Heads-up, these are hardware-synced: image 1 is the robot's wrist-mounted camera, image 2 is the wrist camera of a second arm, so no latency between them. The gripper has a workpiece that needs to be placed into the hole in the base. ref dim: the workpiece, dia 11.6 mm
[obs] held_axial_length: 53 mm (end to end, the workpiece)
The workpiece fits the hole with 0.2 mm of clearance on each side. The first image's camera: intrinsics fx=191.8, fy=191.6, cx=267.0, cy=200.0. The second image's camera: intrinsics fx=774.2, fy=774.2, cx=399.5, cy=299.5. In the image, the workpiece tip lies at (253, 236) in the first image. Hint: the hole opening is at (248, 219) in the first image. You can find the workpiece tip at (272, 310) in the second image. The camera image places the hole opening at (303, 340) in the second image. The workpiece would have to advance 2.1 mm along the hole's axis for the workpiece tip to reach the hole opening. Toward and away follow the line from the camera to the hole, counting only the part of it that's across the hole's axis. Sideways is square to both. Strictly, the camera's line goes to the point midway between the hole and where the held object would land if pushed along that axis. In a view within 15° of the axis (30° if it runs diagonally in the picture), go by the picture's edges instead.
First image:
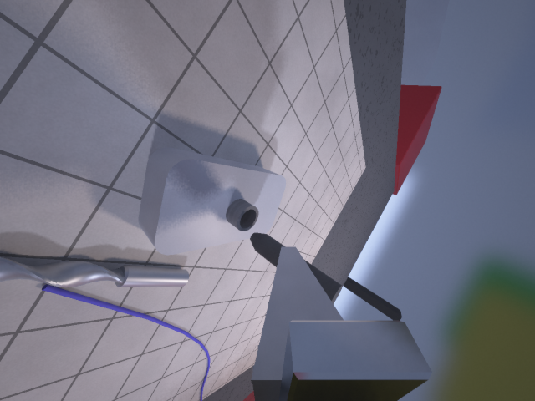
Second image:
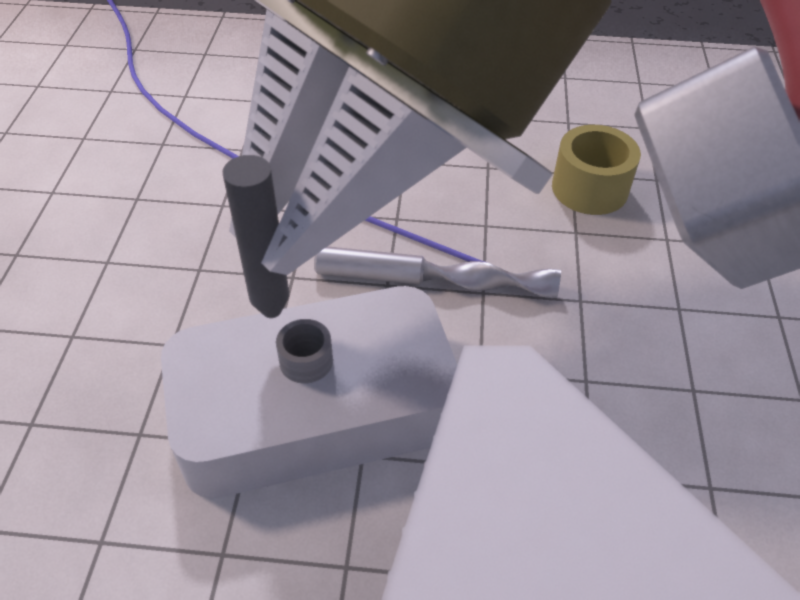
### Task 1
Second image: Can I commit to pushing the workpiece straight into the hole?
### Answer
No. Shift the workpiece 7.5 mm right and 10.9 mm closer to the camera. Then guide it straight in.
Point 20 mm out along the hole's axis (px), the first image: (274, 236)
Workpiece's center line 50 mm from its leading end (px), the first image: (329, 292)
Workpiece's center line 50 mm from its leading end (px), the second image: (248, 179)
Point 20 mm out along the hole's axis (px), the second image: (297, 294)
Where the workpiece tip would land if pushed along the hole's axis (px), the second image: (272, 315)
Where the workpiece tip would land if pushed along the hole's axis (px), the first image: (251, 235)
